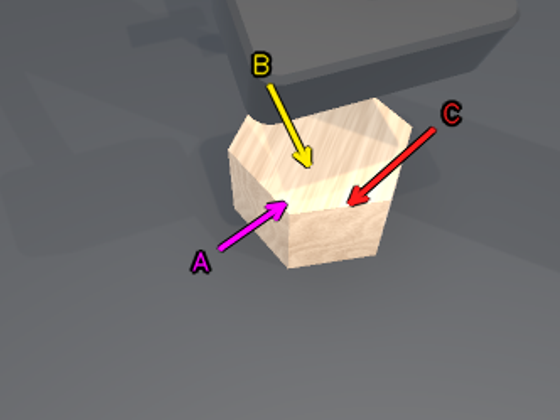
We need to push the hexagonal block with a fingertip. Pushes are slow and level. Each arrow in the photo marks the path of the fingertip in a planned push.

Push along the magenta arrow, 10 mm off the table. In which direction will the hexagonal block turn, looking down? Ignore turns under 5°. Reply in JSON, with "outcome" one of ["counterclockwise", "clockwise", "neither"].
{"outcome": "neither"}
